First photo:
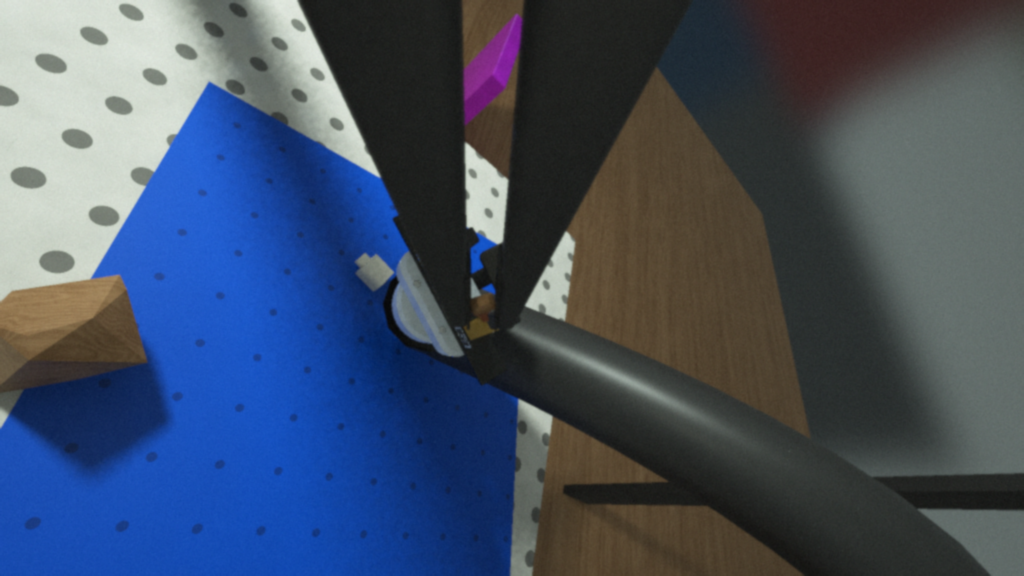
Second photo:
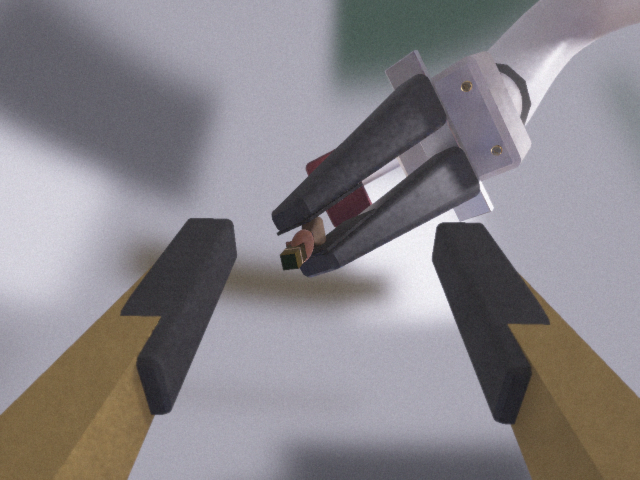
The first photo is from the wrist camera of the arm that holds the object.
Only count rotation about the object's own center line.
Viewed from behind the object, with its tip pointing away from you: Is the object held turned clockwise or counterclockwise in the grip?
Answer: Counterclockwise
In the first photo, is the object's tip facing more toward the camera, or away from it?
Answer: Away
